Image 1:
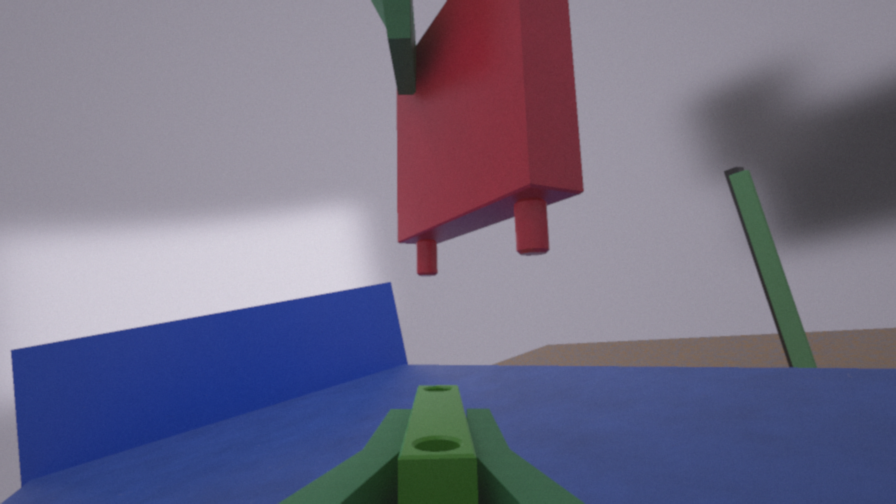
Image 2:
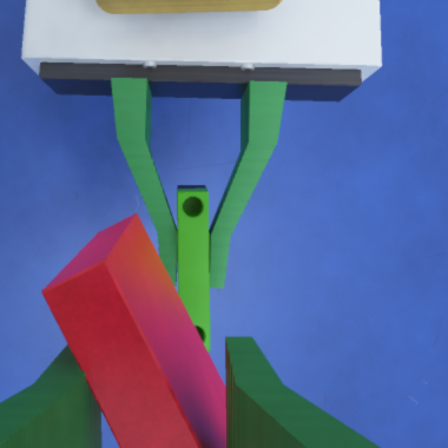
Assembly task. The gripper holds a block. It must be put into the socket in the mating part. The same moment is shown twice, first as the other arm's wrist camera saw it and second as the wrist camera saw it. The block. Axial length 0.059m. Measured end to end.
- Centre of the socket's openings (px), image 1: (437, 408)
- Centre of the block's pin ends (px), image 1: (469, 267)
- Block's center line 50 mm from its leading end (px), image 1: (461, 50)
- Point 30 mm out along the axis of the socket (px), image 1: (434, 254)
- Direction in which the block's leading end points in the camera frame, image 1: [0.02, 0.99, -0.16]
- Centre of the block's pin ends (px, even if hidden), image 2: (169, 309)
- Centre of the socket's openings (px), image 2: (193, 271)
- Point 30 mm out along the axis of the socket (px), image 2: (196, 301)
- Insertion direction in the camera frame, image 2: [0.03, 0.01, 1.00]
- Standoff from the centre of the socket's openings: 27.6 mm
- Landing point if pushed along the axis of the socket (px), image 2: (171, 280)
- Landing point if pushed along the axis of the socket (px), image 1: (473, 404)
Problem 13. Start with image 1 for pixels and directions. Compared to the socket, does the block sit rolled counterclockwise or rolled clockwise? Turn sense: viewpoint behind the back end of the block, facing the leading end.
Counterclockwise
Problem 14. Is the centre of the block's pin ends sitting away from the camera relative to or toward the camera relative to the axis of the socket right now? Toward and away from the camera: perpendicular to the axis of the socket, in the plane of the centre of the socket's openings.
Away
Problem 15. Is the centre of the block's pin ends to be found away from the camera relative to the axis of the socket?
Yes
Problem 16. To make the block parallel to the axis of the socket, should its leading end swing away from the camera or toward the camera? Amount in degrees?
0 degrees
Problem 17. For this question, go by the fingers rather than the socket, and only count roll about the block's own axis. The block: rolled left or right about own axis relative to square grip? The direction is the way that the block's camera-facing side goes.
Right
